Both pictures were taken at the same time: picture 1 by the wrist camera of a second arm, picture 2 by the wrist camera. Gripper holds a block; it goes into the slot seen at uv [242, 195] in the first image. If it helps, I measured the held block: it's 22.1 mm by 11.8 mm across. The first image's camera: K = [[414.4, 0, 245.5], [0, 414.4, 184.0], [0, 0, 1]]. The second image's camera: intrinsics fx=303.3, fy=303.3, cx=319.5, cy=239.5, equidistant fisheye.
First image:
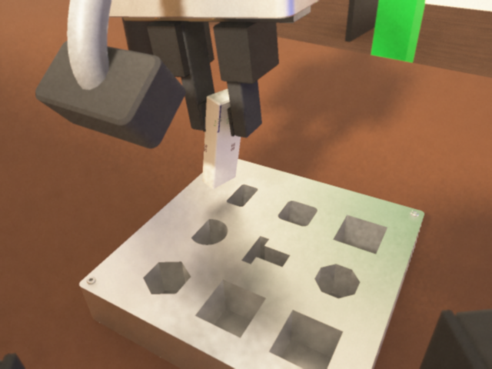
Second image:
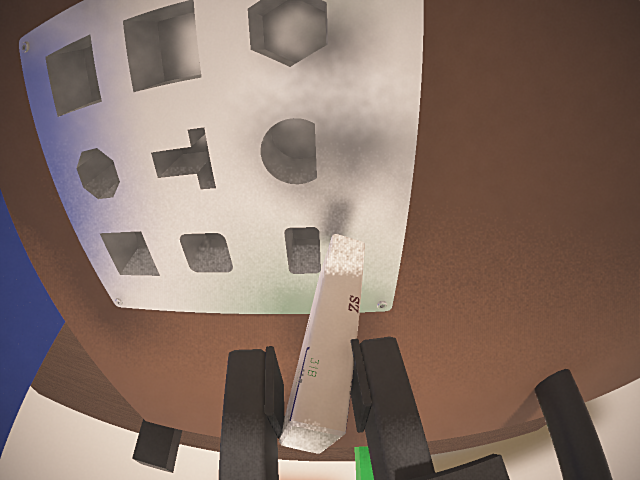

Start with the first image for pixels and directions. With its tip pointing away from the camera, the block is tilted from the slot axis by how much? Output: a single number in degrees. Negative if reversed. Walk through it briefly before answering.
Tip at (219,179)
50 mm back along its center line: (224,117)
If it were straight, that would be at (213,113)
The difference has a component of 3.2 px towards the camera
At about 0.74 px/mm, that's 3.2 / 0.74 = 4.3 mm
Its tail end leans asin(4.3 / 50) = 5° that way, so its tip points away from the camera
So: 5
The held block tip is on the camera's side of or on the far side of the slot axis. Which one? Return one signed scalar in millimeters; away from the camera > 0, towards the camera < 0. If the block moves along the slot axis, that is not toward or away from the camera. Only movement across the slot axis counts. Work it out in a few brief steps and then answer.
The first image: tip at (219,179), slot at (242,195)
The second image: tip at (341,259), slot at (303,251)
Let g be the gap along the axis, d the offset away from the first image's camera, and s the offset to the right in the first image
s ≈ -15.4 mm
In the first image it looks 11.6 mm out along the axis: 0.79 g + 0.61 d + 0.02 s = 11.6
In the second image it looks 13.9 mm across the axis (right is positive): 0.65 d - 0.76 s = 13.9
Solving: g = 12.5 mm, d = 3.4 mm
So: 3.4
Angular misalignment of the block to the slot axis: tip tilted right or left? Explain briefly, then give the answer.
Tip at (219,179)
50 mm back along its center line: (224,117)
If it were straight, that would be at (213,113)
The difference has a component of 11.1 px right
At about 1.63 px/mm, that's 11.1 / 1.63 = 6.8 mm
Its tail end leans asin(6.8 / 50) = 8° that way, so its tip points left
So: Left
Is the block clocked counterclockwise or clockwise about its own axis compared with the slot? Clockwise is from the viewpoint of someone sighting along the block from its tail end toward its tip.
Clockwise
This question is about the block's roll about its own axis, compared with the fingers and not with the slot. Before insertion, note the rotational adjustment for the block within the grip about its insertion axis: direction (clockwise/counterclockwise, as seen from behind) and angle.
Counterclockwise, 15°
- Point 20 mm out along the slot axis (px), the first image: (241,171)
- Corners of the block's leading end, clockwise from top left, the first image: (203,181), (225,170), (234,177), (213,189)
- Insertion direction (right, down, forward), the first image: [0.03, 0.81, 0.59]
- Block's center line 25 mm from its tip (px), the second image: (332,312)
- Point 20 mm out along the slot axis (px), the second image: (301,286)
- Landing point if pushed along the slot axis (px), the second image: (339,239)
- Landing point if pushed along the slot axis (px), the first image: (220,193)
